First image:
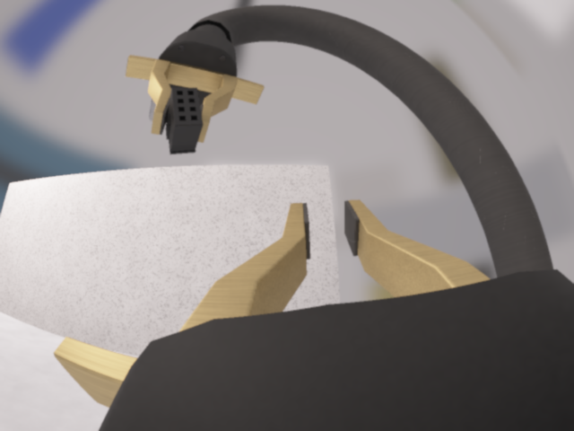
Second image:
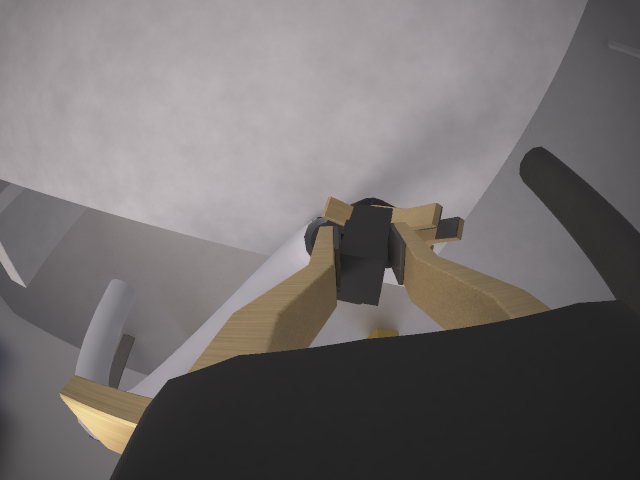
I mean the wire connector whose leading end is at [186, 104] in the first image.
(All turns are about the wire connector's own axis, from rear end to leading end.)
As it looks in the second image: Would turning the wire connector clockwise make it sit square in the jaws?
No

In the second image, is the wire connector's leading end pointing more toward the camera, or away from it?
Away

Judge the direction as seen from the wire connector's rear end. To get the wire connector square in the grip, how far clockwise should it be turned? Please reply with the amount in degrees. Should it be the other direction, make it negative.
-17

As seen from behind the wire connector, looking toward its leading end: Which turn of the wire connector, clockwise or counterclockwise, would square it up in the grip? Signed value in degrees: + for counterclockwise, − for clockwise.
17
